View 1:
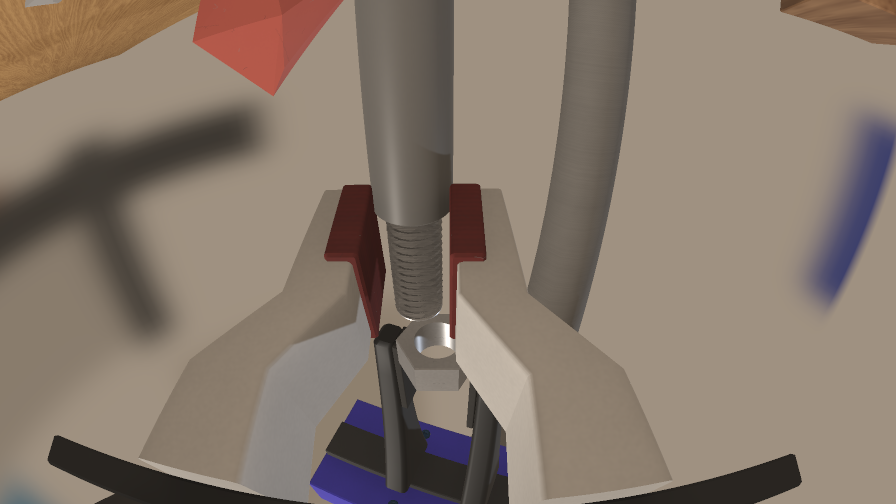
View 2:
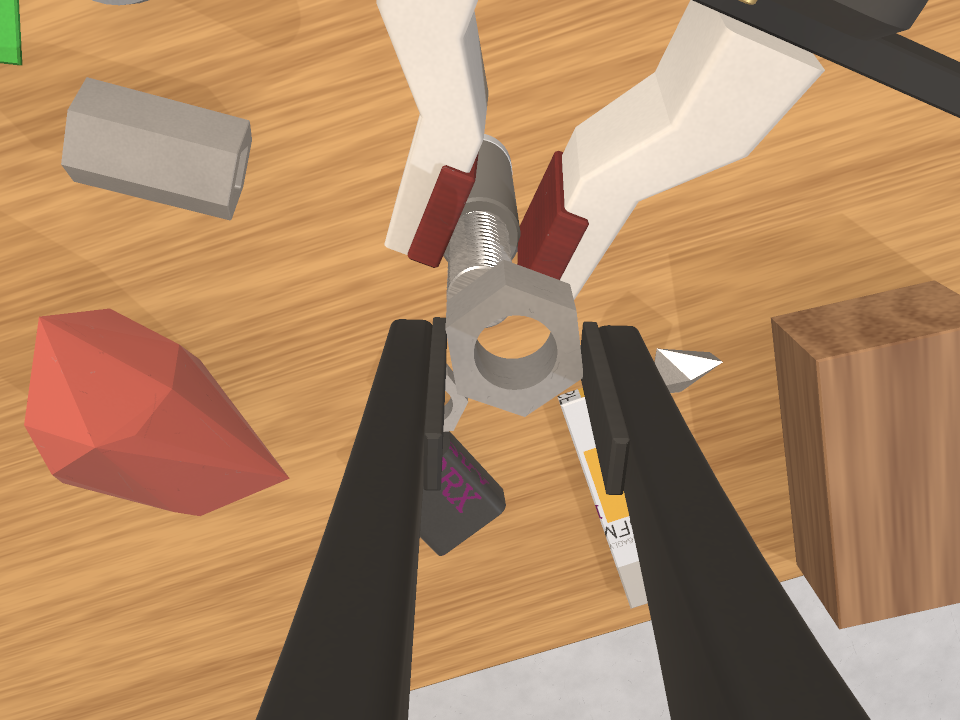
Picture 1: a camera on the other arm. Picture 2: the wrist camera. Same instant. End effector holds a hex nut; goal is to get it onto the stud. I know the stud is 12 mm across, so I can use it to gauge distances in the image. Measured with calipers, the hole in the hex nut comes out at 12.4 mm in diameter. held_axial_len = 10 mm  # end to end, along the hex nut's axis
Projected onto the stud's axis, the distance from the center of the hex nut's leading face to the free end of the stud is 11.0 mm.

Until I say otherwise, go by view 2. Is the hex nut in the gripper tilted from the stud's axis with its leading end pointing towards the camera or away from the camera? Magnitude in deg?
0.0°
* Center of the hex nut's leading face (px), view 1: (437, 339)
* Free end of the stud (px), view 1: (419, 305)
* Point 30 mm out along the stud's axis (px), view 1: (424, 373)
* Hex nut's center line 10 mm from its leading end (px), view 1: (438, 361)
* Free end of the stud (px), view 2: (481, 298)
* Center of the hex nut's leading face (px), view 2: (512, 323)
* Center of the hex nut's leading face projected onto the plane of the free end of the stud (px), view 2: (509, 295)
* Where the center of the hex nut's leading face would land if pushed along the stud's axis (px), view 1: (436, 311)
